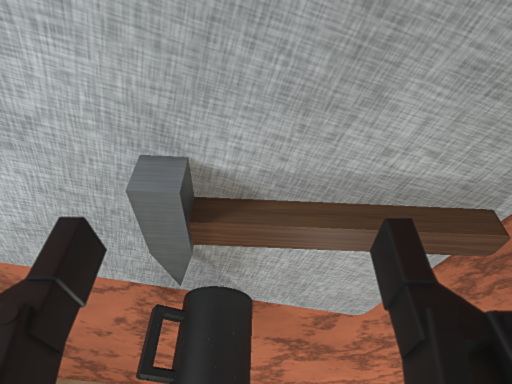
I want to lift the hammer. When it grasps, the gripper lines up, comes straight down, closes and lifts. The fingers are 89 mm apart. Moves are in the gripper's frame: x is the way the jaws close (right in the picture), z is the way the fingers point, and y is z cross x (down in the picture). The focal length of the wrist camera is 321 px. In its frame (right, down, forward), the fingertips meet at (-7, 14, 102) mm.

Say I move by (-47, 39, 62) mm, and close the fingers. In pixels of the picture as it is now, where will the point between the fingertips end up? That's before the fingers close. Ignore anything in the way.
(161, 180)

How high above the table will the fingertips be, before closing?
13 mm

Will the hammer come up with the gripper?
Yes.
